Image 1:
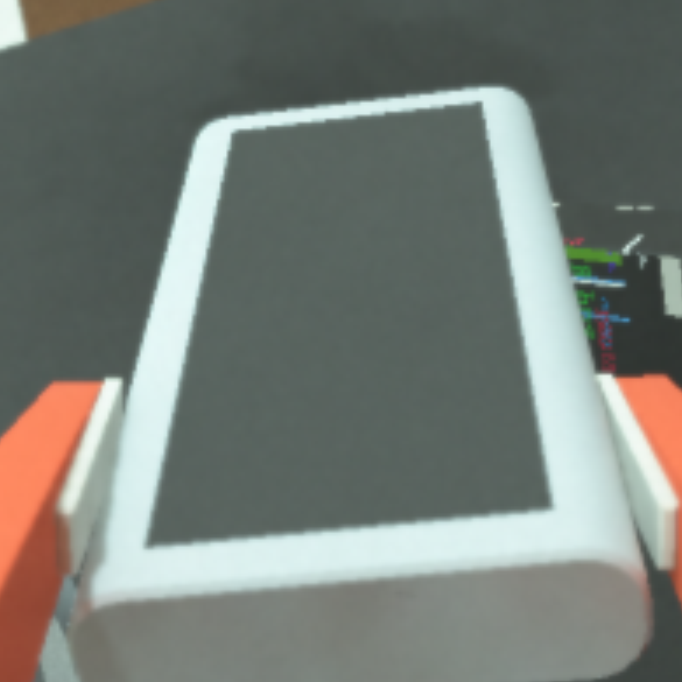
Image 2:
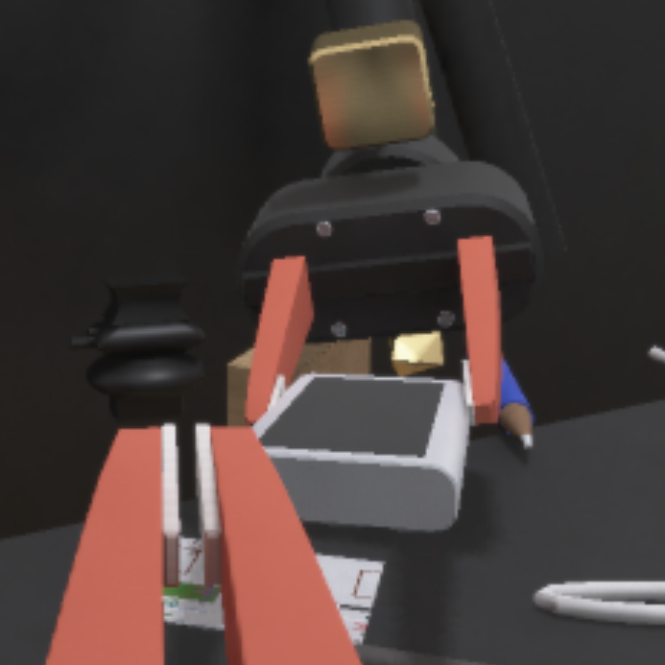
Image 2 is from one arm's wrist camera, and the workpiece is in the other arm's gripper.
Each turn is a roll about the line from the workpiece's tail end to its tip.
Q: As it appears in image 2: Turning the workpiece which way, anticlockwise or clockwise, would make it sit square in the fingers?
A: anticlockwise
